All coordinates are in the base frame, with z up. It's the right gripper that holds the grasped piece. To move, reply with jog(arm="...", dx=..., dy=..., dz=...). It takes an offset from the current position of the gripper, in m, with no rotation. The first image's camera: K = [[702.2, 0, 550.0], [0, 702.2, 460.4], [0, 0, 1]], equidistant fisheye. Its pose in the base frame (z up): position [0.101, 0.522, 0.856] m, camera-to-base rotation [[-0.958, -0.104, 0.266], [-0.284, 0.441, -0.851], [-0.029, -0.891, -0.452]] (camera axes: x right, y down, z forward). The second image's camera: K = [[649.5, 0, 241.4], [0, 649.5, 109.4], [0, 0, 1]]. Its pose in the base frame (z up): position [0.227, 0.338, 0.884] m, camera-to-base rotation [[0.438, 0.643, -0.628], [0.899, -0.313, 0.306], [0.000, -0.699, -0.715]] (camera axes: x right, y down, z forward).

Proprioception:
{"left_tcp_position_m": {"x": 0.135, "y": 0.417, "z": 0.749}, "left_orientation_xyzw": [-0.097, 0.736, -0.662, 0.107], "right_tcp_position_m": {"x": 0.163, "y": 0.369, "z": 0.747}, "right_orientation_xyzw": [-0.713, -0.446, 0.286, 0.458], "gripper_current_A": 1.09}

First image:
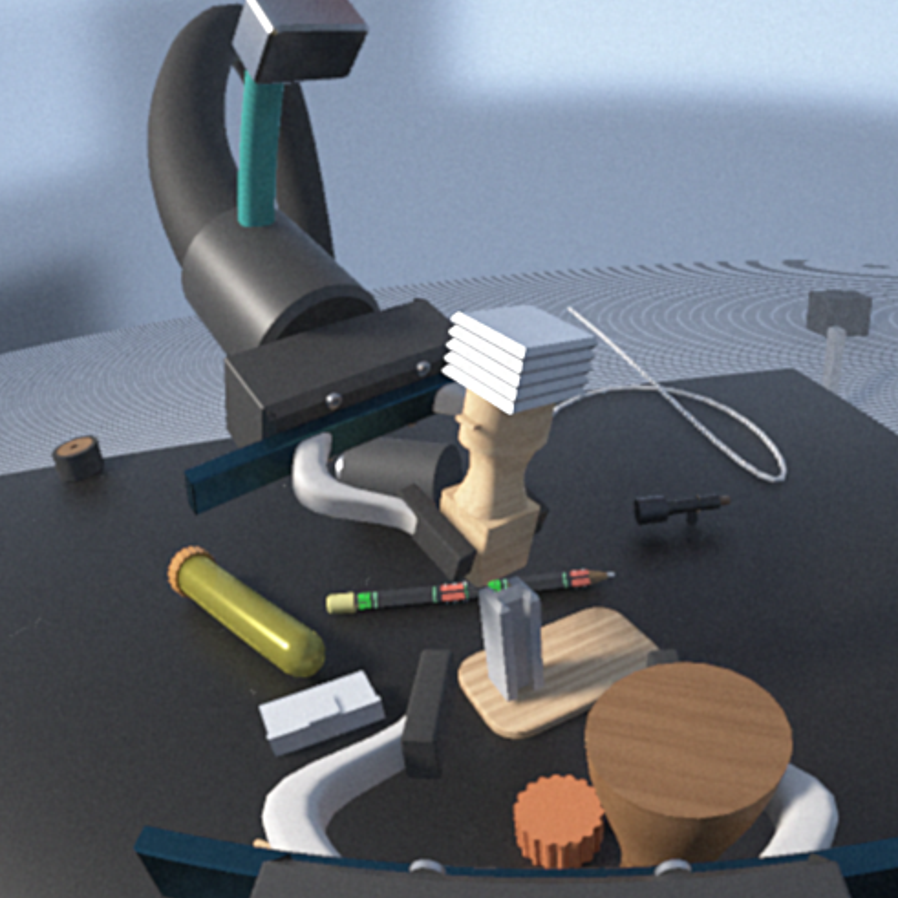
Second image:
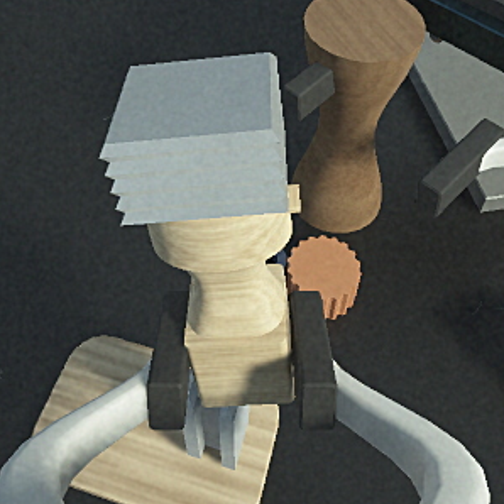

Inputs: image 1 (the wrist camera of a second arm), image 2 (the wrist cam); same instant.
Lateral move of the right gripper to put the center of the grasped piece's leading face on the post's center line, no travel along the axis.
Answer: jog(arm="right", dx=-0.006, dy=-0.006, dz=0.000)
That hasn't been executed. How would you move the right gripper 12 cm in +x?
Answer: jog(arm="right", dx=0.120, dy=0.000, dz=0.000)
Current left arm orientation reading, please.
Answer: [-0.097, 0.736, -0.662, 0.107]
